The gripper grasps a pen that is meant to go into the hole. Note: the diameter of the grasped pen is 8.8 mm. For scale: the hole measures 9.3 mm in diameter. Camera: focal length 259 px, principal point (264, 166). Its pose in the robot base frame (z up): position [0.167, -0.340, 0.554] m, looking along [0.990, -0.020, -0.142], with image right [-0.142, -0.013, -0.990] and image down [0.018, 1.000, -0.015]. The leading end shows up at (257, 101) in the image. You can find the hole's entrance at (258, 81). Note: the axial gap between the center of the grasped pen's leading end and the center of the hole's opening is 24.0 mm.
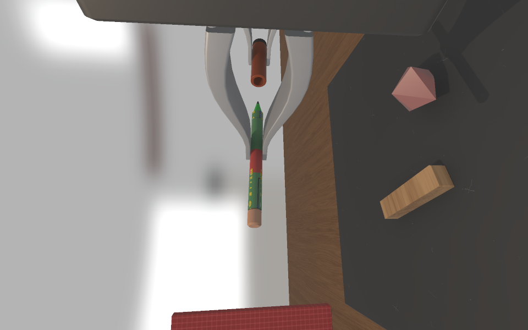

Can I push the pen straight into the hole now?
Yes. It's lined up and straight, so guide it straight in.
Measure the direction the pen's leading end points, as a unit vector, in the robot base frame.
[0.49, -0.87, -0.07]
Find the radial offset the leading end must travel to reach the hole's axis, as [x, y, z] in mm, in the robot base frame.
[0.0, 0.0, 0.0]
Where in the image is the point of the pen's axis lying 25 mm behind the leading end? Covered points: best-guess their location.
(257, 125)
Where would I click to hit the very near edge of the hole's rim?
(258, 77)
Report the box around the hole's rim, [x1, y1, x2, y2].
[253, 77, 263, 85]
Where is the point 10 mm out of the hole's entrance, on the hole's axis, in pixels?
(258, 89)
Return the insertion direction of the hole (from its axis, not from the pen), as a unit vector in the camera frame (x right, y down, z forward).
[0.01, -0.86, 0.51]
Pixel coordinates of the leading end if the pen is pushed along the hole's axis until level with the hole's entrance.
(258, 81)
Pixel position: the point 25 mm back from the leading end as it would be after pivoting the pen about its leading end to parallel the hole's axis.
(257, 125)
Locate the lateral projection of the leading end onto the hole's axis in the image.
(257, 101)
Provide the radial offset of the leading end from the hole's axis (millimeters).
0.0
